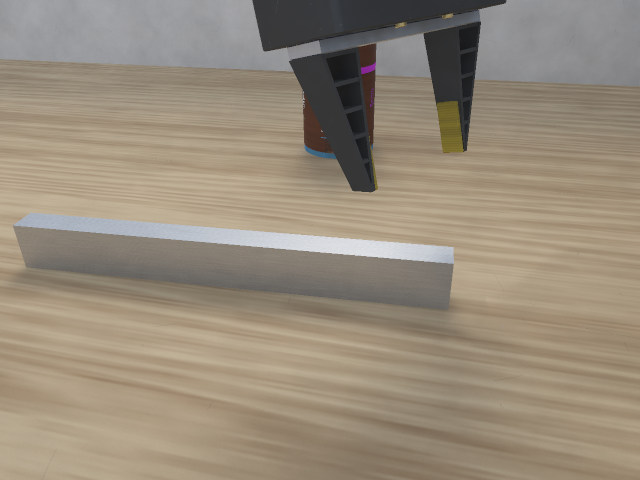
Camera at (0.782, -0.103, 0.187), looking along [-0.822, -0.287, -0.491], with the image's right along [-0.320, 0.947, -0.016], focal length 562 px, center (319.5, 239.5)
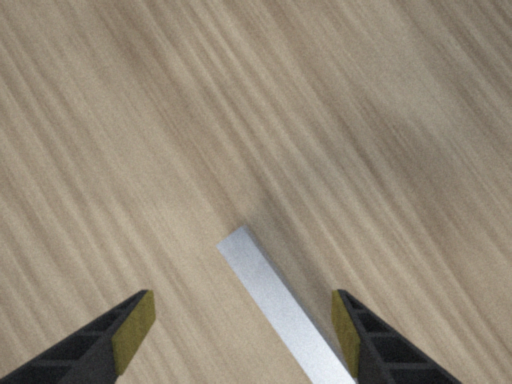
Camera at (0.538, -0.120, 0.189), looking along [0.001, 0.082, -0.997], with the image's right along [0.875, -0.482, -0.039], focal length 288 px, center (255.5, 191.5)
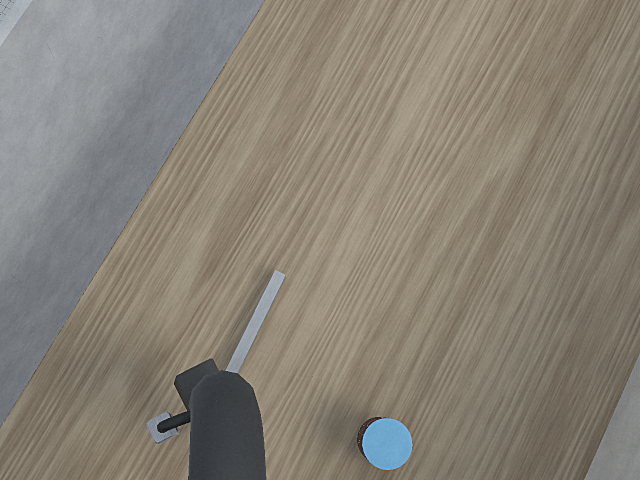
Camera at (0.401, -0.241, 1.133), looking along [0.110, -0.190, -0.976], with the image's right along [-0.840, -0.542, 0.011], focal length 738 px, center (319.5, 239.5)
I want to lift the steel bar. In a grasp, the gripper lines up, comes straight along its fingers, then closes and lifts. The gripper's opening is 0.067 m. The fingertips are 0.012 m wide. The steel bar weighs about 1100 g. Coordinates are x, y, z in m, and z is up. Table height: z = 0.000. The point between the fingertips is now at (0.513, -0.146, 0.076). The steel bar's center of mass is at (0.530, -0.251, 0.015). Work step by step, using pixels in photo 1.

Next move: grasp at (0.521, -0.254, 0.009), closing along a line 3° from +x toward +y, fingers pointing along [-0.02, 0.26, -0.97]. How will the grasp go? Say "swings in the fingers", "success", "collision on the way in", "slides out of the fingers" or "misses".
Open fingertips: (204, 287) and (248, 232)
Their height above the table: 0.009 m
Way in: clear.
The fingers overlap it by 0.023 m from their tips.
Width at the pads: 0.017 m
Once gripped, the pads press on it head-on.
Weight: about 1100 g
Center of mass: (225, 257)
The pads can hold that.
Answer: success
